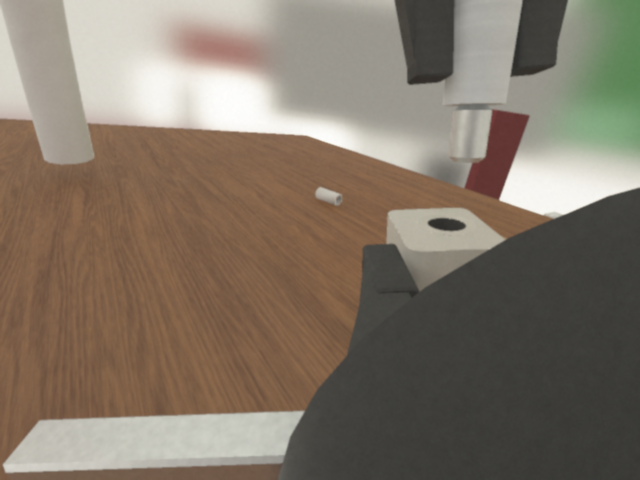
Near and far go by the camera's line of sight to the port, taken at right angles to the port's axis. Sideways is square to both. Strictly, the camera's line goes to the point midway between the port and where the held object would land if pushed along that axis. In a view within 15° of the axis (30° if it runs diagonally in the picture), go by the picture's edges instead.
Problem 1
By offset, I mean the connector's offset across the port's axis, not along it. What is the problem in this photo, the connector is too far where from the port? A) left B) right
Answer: B
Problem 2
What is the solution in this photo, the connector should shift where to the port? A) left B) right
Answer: A
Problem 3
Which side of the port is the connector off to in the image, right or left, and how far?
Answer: Right, 2.6 mm
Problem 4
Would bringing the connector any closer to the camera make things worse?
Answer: No
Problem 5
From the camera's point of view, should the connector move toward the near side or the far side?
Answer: Toward the near side.
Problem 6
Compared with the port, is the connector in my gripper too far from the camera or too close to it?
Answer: It's too far from the camera.
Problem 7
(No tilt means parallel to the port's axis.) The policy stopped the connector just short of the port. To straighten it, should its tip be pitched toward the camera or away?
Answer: Its tip should be pitched away from the camera.
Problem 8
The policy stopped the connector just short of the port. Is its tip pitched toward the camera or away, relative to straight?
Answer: Its tip is pitched toward the camera.
